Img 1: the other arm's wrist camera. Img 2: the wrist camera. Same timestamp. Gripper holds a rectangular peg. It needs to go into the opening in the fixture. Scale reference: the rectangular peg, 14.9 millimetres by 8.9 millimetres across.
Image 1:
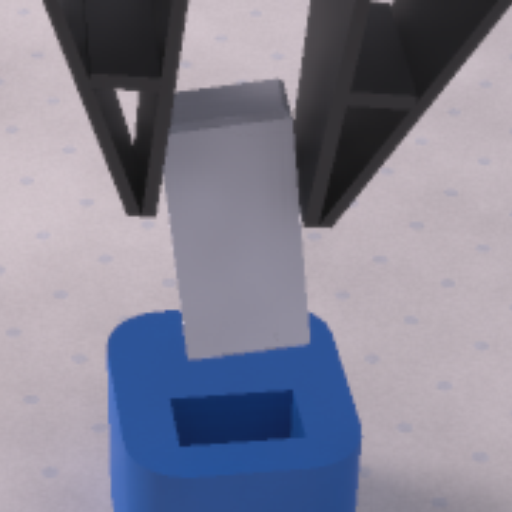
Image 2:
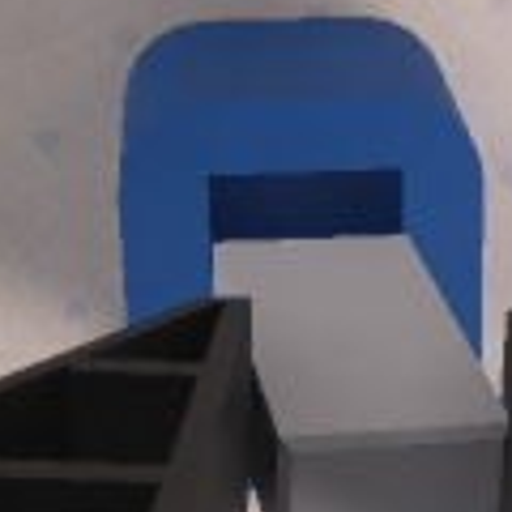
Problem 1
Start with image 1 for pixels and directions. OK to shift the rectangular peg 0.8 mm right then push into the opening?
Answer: Not yet. That move goes the wrong way. Swing the rectangular peg's tail end 6.6° right, pivoting on its tip. Roll it 2.9° counterclockwise, as seen from its tail end. Shift the rectangular peg 0.8 mm left. Then guide it straight in.

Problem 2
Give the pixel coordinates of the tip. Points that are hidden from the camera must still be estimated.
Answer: (245,335)

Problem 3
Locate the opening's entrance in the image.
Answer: (237,417)

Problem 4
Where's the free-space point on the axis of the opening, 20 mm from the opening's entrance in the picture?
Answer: (241,283)

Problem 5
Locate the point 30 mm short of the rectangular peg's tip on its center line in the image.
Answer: (222,110)

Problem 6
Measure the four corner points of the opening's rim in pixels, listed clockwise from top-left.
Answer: (169,398), (292,389), (306,437), (179,446)

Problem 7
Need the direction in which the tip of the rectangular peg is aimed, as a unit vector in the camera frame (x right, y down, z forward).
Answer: [0.10, 0.73, 0.68]

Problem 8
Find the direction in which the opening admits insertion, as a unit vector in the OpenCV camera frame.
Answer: [-0.02, 0.72, 0.70]

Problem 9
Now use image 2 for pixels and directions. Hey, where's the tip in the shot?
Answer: (307,287)

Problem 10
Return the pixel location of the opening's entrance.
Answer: (307,228)

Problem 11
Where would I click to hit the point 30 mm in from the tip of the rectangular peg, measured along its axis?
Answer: (392,488)

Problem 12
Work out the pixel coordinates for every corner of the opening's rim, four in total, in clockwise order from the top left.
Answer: (207,175), (402,168), (402,279), (212,288)

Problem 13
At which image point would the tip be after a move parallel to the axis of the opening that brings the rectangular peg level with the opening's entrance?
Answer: (297,228)

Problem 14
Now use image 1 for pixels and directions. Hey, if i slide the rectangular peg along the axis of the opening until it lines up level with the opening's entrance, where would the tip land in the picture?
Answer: (243,417)

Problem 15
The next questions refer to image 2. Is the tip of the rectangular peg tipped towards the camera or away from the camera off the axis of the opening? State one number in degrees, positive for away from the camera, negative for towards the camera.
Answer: -3.0

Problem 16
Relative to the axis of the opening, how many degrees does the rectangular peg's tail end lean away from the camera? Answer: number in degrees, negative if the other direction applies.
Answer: 3.0

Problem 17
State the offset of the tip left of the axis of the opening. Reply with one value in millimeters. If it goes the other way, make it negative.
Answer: 0.8
